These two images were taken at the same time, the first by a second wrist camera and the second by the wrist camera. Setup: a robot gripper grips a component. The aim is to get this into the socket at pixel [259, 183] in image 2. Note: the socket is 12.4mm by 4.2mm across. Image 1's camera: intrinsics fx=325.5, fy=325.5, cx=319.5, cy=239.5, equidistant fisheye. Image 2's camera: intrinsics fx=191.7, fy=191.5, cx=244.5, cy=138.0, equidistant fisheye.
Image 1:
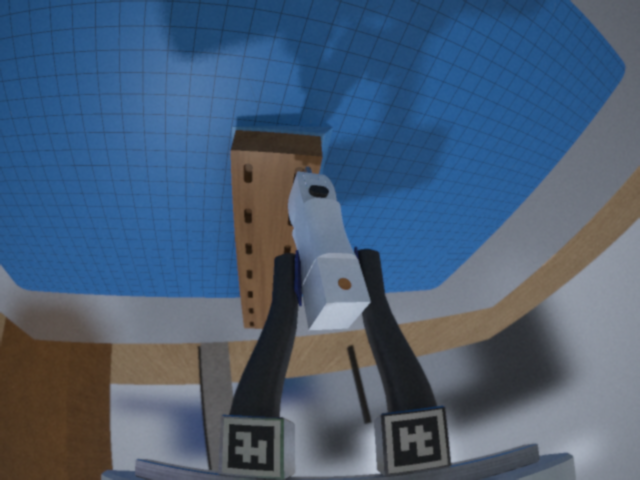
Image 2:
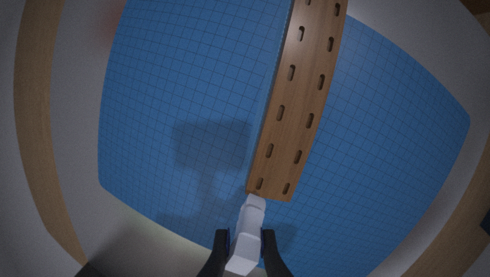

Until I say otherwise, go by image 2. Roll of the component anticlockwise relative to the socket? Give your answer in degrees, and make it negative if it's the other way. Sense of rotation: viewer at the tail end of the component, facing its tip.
-9
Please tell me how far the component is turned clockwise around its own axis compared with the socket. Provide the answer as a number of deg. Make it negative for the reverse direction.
9
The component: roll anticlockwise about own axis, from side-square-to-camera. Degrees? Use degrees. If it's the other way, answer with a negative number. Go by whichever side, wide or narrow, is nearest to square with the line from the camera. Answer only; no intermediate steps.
-14
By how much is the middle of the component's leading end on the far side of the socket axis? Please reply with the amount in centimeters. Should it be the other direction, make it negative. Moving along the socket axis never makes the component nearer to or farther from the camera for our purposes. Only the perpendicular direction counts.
0.75
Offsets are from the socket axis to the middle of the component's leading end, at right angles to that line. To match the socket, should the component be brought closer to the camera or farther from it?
Closer
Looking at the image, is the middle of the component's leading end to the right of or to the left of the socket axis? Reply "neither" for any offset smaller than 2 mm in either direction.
left
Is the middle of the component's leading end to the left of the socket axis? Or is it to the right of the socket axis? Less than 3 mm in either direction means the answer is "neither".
left
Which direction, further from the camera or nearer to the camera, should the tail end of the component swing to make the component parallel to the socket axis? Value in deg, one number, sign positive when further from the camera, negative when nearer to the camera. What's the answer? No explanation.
-1
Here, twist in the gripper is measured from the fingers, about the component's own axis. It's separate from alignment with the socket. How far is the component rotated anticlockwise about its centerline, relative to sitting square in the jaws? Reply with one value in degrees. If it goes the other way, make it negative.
-22
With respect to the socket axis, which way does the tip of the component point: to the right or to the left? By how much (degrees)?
right, 8 deg
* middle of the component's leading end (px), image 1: (305, 175)
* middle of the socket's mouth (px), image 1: (298, 176)
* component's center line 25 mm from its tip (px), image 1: (314, 218)
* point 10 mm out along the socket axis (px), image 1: (298, 192)
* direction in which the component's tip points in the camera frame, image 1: [-0.18, -0.77, 0.61]
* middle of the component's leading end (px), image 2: (254, 197)
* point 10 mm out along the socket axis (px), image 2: (259, 190)
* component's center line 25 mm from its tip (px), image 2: (250, 217)
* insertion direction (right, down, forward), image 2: [0.03, -0.31, 0.95]
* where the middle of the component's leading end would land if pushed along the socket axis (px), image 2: (254, 191)
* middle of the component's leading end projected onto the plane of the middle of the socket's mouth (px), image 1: (304, 163)
